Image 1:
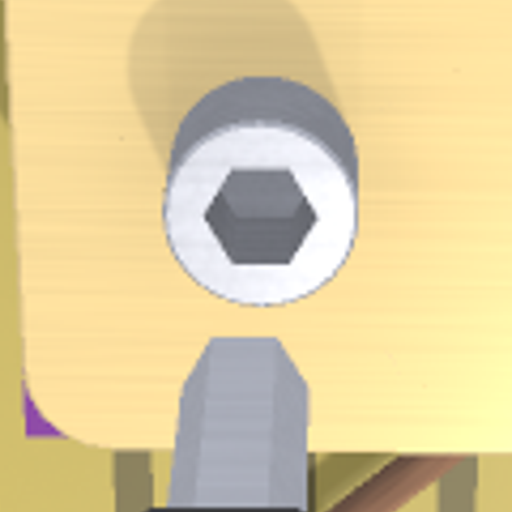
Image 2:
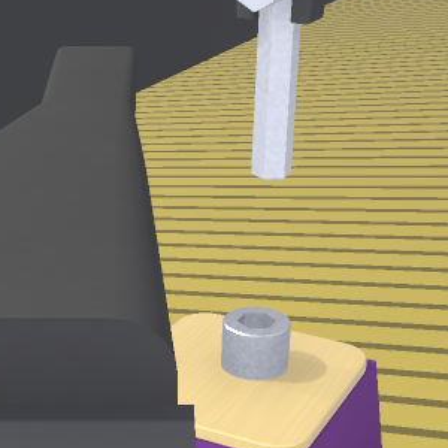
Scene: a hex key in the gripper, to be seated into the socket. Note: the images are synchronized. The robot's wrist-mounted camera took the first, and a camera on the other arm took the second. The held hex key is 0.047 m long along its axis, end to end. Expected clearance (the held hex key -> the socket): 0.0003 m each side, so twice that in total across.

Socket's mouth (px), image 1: [260, 217]
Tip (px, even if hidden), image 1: [245, 384]
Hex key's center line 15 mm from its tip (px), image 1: [238, 479]
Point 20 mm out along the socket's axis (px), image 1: [253, 312]
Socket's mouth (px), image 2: [256, 320]
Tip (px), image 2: [271, 175]
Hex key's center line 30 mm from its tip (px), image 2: [278, 39]
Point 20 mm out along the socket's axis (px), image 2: [261, 241]
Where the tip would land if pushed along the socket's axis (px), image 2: [262, 321]
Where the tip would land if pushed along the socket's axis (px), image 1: [259, 199]
